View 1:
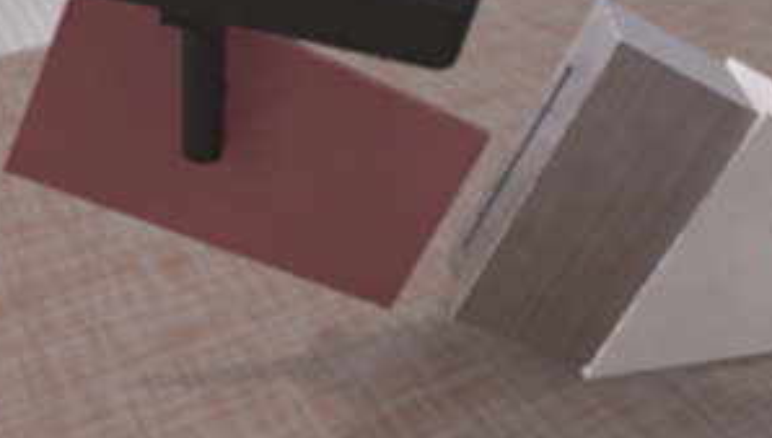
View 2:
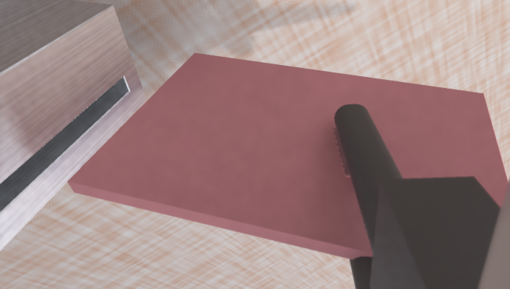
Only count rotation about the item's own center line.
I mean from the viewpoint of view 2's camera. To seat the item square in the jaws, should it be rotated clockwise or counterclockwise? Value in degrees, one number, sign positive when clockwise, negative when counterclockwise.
+14
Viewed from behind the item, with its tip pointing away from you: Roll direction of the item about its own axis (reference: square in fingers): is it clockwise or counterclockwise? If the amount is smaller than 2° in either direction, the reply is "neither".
Counterclockwise
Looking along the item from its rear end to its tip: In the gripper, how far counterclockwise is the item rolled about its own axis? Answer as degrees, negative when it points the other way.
+14
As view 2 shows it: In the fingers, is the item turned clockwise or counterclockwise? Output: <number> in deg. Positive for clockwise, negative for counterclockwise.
-14
